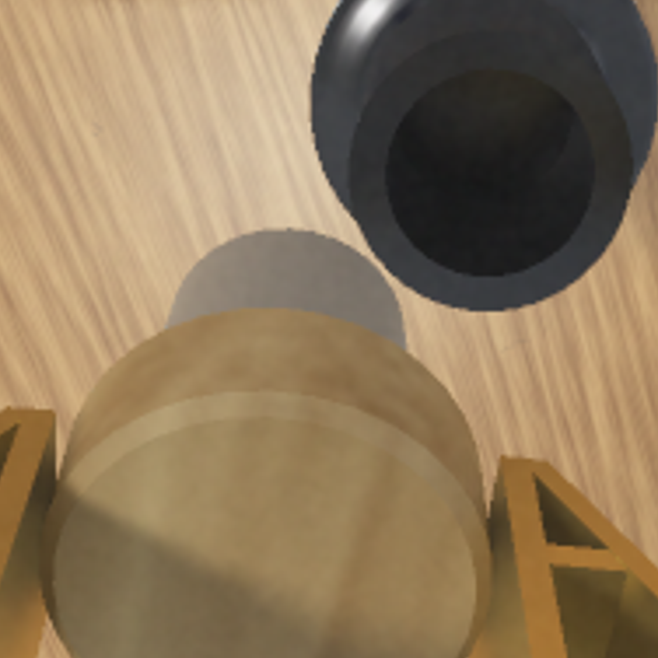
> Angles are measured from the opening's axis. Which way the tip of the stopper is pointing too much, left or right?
It points too much to the left.
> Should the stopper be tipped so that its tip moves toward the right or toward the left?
Its tip should move toward the right.
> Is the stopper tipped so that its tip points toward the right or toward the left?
Its tip points toward the left.
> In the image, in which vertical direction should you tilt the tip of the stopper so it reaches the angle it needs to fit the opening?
Down
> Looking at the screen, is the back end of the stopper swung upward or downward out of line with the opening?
downward
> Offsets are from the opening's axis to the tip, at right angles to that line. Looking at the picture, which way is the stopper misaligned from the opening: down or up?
Down
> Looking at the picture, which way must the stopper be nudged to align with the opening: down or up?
Up
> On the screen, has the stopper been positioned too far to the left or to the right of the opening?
It has been positioned too far to the left.
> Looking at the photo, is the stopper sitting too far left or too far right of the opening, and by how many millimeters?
Too far left, 15.4 mm
